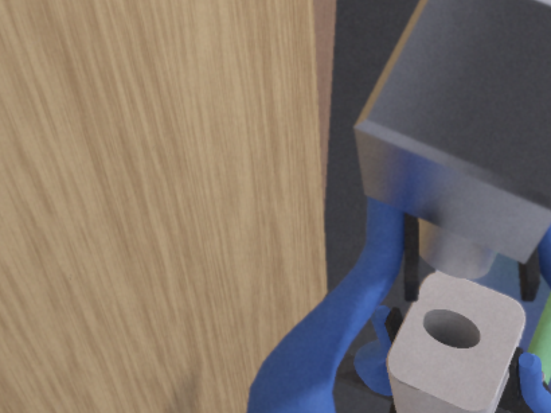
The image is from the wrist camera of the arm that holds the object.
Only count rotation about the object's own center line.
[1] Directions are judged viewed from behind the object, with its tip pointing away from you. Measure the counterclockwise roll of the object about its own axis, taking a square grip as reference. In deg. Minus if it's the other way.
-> -24.2

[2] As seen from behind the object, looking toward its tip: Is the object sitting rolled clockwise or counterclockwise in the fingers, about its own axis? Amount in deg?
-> 24.2° clockwise

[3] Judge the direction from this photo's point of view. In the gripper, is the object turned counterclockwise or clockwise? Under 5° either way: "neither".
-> clockwise
